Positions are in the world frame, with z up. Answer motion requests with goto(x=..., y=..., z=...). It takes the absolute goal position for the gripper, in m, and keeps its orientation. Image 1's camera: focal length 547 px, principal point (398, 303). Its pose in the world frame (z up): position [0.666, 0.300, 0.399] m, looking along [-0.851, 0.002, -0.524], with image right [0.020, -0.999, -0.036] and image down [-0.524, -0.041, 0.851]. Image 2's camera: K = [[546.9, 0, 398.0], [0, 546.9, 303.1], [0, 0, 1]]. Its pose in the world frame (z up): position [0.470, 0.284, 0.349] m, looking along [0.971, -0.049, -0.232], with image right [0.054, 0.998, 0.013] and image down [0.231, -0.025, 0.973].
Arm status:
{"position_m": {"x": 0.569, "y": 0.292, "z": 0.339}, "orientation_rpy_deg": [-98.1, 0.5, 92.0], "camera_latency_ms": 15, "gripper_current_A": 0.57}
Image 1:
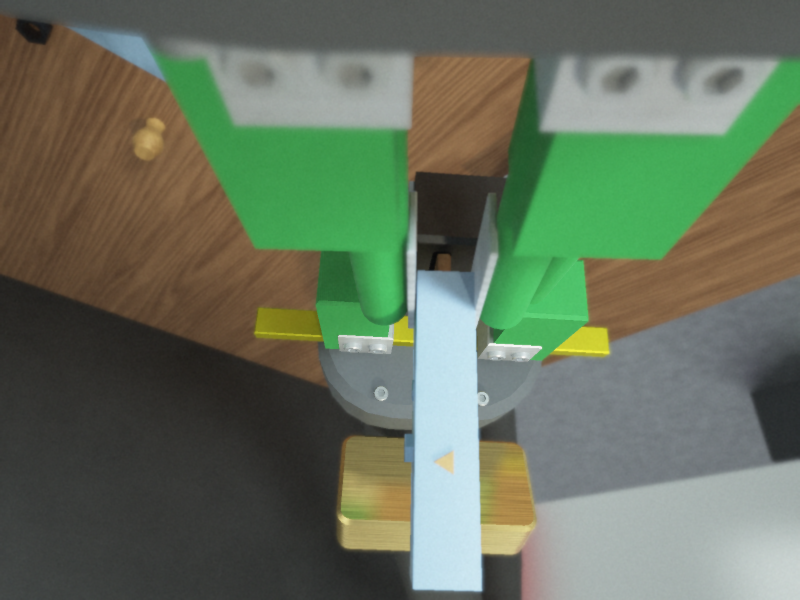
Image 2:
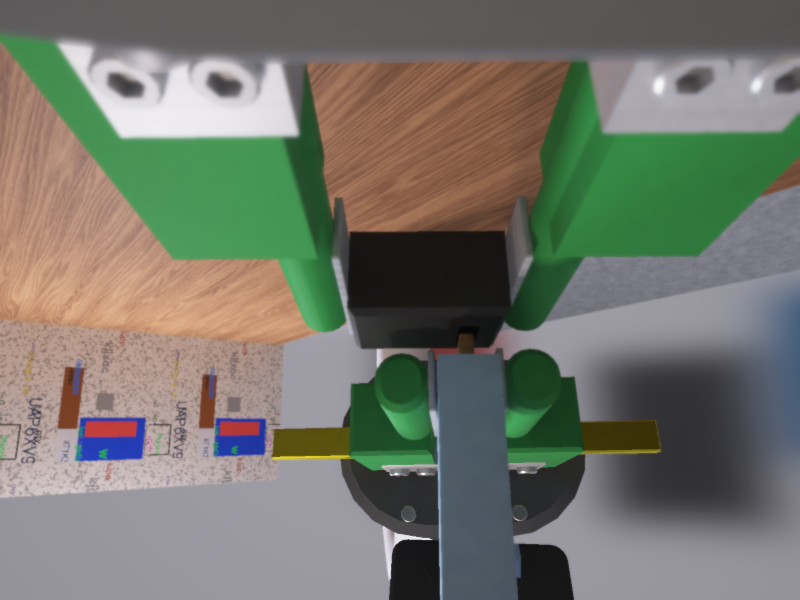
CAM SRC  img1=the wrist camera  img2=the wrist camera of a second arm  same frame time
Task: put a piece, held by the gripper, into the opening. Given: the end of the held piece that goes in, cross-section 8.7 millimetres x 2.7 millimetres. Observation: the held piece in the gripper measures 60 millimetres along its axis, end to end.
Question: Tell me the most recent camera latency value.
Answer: 15 ms

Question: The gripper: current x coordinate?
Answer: 0.569 m

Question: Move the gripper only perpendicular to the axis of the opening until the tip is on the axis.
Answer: goto(x=0.567, y=0.292, z=0.339)

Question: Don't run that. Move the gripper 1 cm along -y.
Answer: goto(x=0.569, y=0.282, z=0.339)
